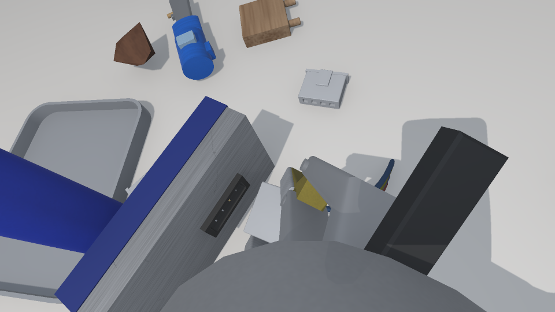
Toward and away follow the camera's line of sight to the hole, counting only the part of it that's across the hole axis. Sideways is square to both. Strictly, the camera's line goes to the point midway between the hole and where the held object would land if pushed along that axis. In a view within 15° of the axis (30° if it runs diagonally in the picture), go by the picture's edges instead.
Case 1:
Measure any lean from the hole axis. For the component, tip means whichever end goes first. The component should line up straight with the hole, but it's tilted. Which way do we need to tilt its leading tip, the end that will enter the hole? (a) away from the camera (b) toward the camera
b

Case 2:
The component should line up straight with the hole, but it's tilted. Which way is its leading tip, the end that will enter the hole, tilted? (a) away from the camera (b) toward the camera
a

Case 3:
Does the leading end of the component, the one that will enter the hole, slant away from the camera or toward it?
away

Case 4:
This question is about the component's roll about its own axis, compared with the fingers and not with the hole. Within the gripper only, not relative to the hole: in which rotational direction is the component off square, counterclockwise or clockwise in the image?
Clockwise

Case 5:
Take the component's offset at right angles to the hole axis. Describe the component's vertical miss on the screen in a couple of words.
Too far up

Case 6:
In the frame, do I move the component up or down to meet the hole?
down

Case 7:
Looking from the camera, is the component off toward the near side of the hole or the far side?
Far side

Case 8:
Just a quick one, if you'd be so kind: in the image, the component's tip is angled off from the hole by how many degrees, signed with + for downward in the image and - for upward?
+8°

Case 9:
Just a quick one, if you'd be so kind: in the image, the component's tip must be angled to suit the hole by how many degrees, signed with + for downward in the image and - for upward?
-8°

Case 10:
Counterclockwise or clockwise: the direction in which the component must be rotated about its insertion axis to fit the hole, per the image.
clockwise
